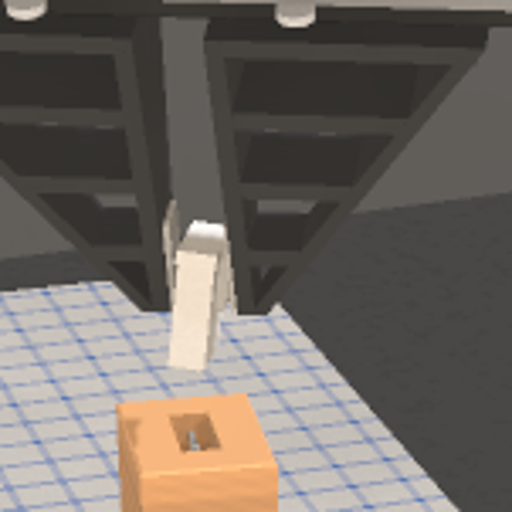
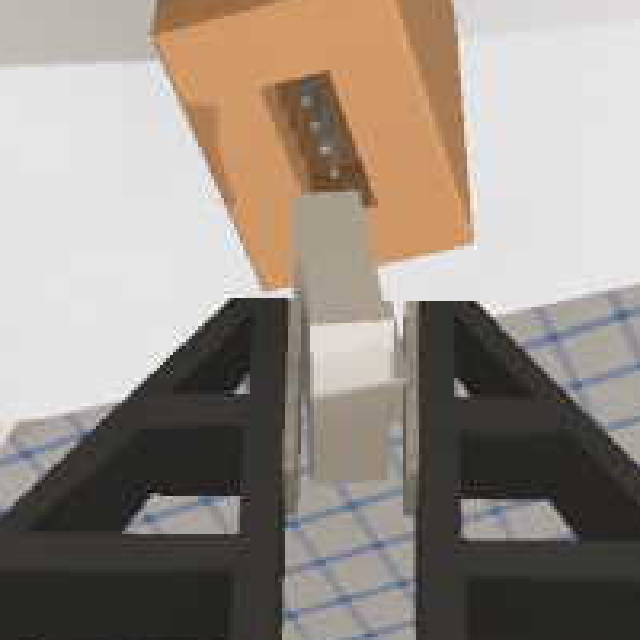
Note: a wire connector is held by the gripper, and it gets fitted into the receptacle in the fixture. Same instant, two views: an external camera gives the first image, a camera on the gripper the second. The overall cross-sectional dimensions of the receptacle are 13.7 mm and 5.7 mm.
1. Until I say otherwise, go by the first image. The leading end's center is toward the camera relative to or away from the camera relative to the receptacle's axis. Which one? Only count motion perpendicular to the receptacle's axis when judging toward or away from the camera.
toward
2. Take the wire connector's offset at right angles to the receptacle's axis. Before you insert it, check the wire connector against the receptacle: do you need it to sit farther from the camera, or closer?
Farther
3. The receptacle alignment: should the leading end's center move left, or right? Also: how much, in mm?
left, 0.3 mm
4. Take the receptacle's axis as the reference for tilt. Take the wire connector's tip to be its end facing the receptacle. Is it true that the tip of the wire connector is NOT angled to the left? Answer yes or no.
no
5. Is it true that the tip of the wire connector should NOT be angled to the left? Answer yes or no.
yes
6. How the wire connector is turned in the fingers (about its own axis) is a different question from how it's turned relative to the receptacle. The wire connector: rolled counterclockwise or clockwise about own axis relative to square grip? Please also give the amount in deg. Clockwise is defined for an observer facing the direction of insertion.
counterclockwise, 0.2°
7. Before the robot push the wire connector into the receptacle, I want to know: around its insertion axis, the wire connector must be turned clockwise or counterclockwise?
Counterclockwise
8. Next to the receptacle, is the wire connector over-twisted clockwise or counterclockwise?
clockwise
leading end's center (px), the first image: [193, 355]
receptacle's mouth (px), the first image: [194, 432]
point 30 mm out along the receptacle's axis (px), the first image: [186, 230]
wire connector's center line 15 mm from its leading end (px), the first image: [203, 253]
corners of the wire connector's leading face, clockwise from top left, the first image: [183, 338], [218, 344], [203, 373], [167, 367]
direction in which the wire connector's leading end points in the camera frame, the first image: [-0.15, 0.91, 0.40]
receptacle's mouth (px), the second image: [320, 148]
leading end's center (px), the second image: [324, 261]
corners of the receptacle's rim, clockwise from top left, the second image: [259, 88], [328, 70], [377, 205], [312, 220]
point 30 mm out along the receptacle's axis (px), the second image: [311, 401]
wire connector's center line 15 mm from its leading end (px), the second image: [347, 386]
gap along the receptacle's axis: 12.3 mm
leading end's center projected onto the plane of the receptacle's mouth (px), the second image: [327, 167]
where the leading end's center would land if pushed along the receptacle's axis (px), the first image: [196, 437]
